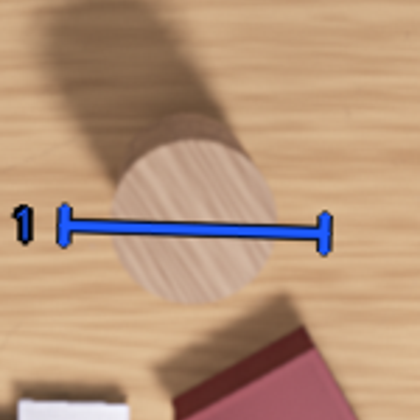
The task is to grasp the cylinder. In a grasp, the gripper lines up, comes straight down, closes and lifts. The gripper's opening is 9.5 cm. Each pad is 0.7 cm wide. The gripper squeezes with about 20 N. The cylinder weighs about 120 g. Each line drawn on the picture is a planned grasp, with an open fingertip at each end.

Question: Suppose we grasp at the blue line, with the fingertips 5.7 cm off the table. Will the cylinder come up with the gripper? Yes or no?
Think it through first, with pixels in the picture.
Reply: Open fingertips: (64, 225) and (324, 233)
Way in: clear.
The fingers overlap it by 2.6 cm from their tips.
Width at the pads: 5.5 cm
Once gripped, the pads press on it head-on.
Weight: about 120 g
Center of mass: (189, 199), 0.8 cm horizontally from the middle of where it's gripped
The pads can hold that.
Answer: Yes
